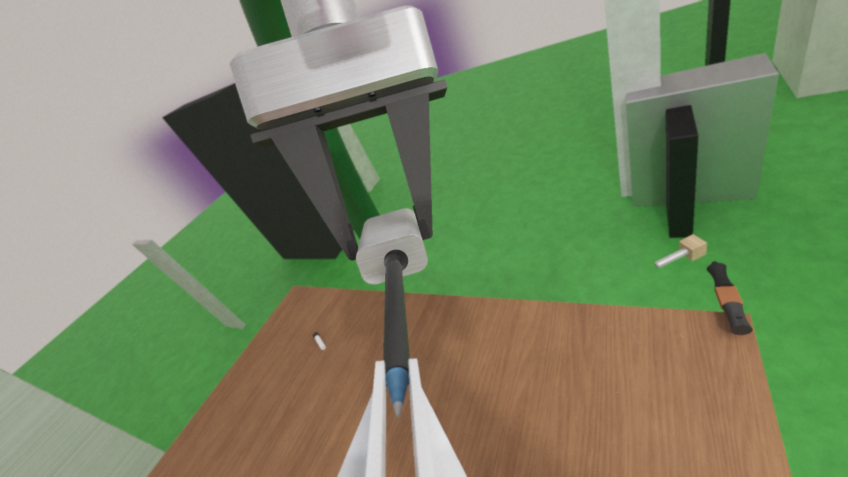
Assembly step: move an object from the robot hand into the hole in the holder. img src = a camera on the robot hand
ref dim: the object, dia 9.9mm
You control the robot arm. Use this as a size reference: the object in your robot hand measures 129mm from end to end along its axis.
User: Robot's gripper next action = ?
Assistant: It's lined up and straight, so guide it straight in.
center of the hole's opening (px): (396, 261)
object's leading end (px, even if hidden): (393, 260)
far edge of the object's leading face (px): (393, 266)
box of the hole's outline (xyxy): [383, 249, 408, 272]
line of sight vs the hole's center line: 21°
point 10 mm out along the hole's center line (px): (396, 266)
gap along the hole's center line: 0.0002 m
